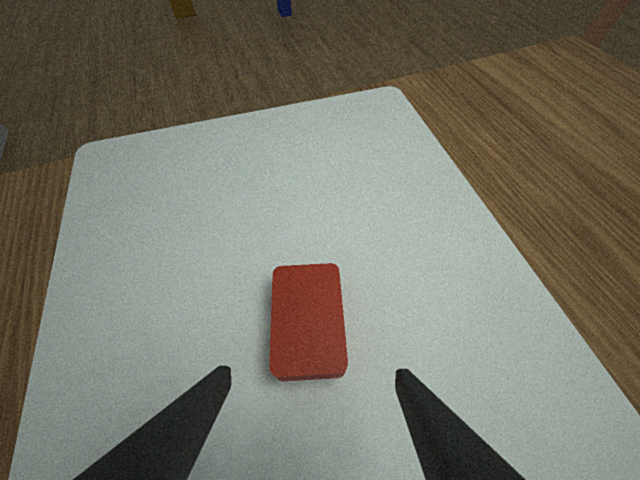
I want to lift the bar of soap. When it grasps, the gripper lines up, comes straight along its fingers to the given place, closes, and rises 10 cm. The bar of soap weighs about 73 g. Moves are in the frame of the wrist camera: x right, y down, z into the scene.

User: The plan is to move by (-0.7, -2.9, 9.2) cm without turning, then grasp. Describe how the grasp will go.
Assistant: The fingers miss it, and close on air.
